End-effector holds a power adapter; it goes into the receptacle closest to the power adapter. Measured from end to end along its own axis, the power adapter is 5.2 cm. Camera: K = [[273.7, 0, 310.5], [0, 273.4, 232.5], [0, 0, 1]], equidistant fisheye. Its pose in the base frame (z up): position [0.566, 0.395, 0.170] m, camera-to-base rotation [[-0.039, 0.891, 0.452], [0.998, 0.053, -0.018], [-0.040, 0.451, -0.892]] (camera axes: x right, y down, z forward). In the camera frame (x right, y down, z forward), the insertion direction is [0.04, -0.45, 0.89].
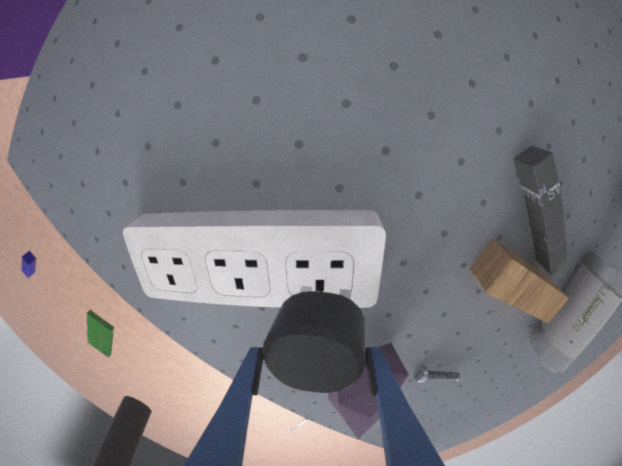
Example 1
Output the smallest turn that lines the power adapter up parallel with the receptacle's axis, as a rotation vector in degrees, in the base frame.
[-8, 8, 0]
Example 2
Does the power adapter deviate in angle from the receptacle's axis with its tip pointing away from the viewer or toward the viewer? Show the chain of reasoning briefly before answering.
Tip at (325, 304)
50 mm back along its center line: (312, 364)
If it were straight, that would be at (325, 375)
The difference has a component of 9.1 px toward the viewer
At about 1.22 px/mm, that's 9.1 / 1.22 = 7.5 mm
Its tail end leans asin(7.5 / 50) = 9° that way, so its tip points away from the viewer
Answer: Away
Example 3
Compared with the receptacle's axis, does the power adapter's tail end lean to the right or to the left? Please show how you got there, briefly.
Tip at (325, 304)
50 mm back along its center line: (312, 364)
If it were straight, that would be at (325, 375)
The difference has a component of 13.8 px to the left
At about 2.25 px/mm, that's 13.8 / 2.25 = 6.1 mm
Its tail end leans asin(6.1 / 50) = 7° that way, so its tip points to the right
Answer: Left
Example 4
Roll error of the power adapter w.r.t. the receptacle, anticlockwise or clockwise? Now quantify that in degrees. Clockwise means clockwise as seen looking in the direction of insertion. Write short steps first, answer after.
Across its tip, its midline runs from (302, 302) to (349, 306)
Matched to the receptacle, that would run from (302, 302) to (349, 305)
So it's rolled about 1° clockwise
Answer: Clockwise, 1°
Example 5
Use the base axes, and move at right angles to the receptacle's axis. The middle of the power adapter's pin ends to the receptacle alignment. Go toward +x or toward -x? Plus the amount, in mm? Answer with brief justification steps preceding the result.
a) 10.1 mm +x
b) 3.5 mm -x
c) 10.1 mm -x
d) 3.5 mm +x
Move to the right ≈ -3.9 mm, along [-0.06, 1.00, 0.00]
Move away from the viewer ≈ -3.7 mm, along [1.00, 0.06, 0.00]
x: -3.9 × -0.06 + -3.7 × 1.0 = -3.5 mm
Answer: b
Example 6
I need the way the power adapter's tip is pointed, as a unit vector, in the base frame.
[0.14, 0.13, -0.98]
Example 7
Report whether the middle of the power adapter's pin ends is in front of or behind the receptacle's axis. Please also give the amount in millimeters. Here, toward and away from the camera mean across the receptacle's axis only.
Behind, 3.7 mm
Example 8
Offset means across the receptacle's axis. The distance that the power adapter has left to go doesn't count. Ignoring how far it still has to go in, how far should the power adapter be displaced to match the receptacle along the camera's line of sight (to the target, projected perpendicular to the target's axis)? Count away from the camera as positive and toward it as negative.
-3.7 mm
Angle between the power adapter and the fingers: 13°
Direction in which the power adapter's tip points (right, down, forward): [0.16, -0.31, 0.94]
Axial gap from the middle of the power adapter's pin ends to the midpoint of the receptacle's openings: 23.0 mm
